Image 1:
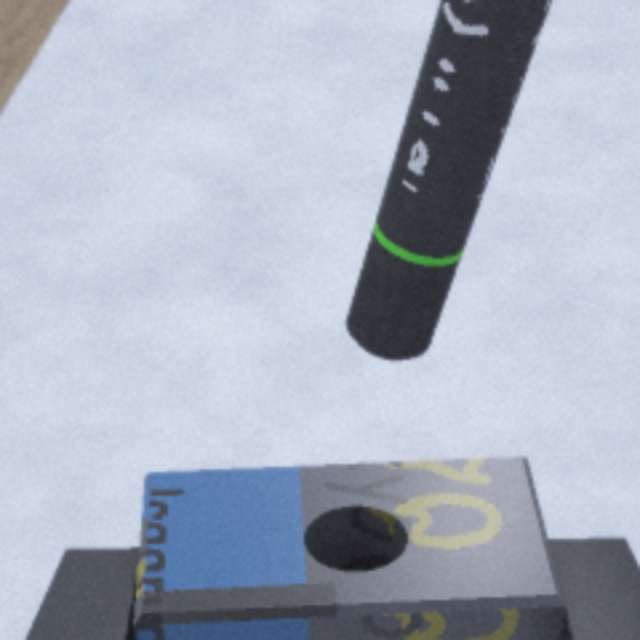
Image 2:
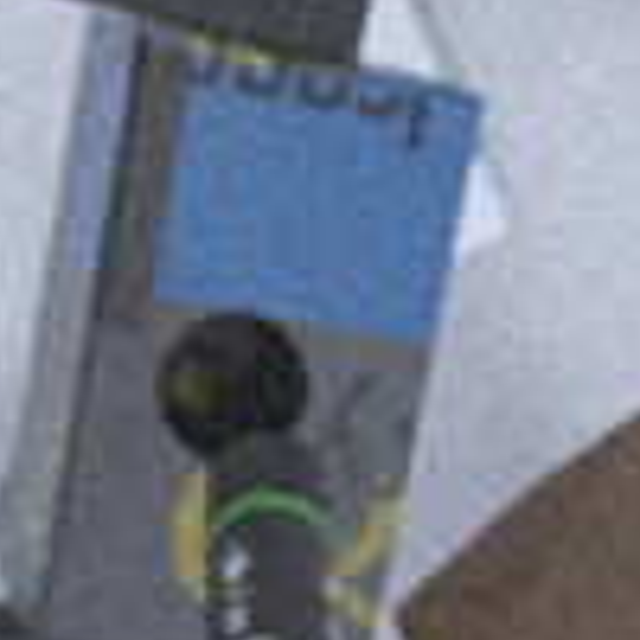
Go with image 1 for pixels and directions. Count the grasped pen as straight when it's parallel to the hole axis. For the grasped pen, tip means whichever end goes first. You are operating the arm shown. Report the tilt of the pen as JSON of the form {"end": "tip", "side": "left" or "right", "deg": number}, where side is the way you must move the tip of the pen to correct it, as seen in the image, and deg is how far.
{"end": "tip", "side": "right", "deg": 14}
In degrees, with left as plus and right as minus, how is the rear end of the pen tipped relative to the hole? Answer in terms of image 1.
-14°
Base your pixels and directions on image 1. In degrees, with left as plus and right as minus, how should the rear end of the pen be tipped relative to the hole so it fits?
+14°
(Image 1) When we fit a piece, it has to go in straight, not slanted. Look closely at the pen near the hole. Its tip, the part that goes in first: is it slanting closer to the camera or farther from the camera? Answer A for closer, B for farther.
B
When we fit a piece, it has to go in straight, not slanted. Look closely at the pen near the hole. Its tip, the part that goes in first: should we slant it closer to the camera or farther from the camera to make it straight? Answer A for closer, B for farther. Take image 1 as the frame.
A
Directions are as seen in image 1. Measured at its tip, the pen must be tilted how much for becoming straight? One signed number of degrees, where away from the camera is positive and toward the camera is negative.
-5°
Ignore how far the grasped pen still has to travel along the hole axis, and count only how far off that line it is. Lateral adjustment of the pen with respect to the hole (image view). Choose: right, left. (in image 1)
Left
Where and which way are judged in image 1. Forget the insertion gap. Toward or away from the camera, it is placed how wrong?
Too much toward the camera
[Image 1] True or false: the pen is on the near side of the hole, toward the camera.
True
